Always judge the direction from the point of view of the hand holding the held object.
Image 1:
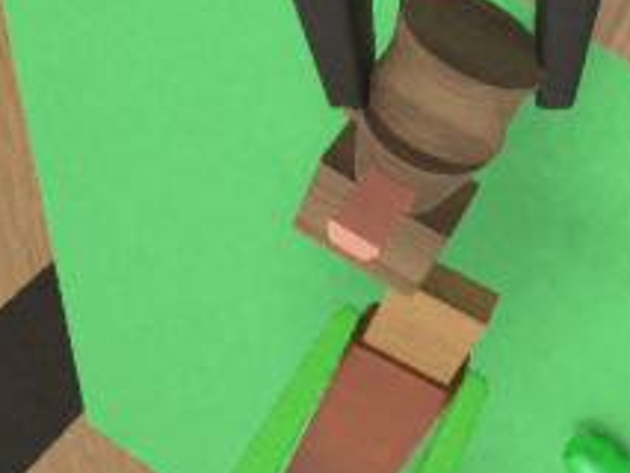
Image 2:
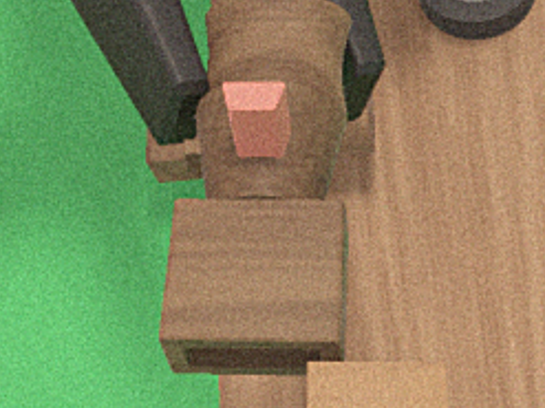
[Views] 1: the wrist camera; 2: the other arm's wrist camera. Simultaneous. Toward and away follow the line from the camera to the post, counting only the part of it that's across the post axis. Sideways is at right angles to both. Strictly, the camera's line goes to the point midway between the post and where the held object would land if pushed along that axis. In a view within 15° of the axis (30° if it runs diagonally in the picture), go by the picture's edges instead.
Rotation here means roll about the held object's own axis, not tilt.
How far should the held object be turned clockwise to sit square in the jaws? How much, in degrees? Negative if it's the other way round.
-23
